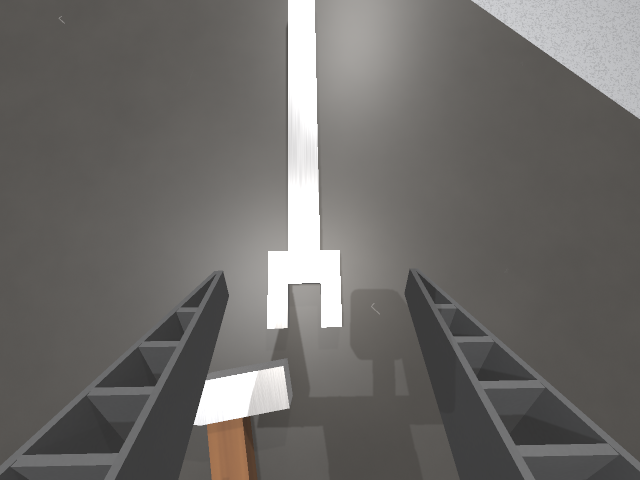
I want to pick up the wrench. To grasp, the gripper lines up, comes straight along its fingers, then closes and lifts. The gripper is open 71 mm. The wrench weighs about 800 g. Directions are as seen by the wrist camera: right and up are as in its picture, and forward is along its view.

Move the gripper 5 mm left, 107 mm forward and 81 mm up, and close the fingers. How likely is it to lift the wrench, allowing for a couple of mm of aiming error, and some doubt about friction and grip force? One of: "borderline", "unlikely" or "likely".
borderline

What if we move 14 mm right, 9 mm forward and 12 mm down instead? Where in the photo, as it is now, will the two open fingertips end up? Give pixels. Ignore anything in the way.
(266, 309) and (433, 307)

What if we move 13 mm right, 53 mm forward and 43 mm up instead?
(279, 194) and (402, 193)

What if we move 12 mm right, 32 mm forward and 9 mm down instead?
(269, 292) and (411, 290)

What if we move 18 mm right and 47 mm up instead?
(272, 164) and (453, 162)
